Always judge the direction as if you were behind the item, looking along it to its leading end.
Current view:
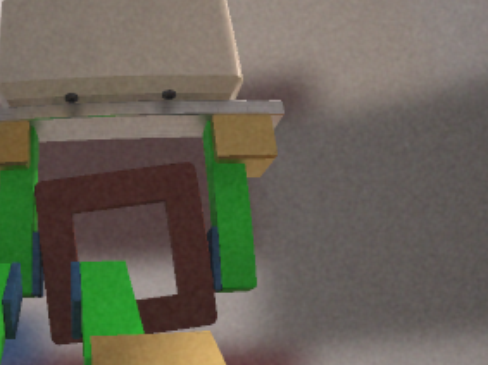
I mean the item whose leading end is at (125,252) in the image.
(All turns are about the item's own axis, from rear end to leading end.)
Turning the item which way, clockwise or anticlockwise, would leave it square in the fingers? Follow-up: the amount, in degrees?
anticlockwise, 6°
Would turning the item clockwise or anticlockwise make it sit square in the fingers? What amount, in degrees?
anticlockwise, 6°
